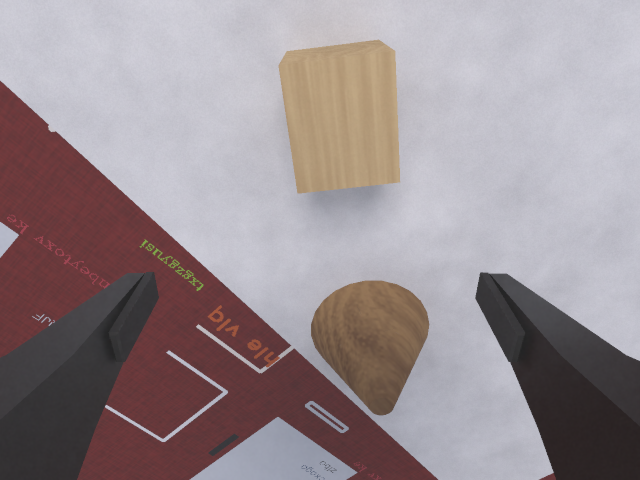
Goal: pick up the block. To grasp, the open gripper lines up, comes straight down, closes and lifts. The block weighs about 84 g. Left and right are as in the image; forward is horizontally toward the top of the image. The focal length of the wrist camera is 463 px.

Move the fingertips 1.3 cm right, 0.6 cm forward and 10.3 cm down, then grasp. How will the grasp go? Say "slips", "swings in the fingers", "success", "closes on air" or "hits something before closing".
success
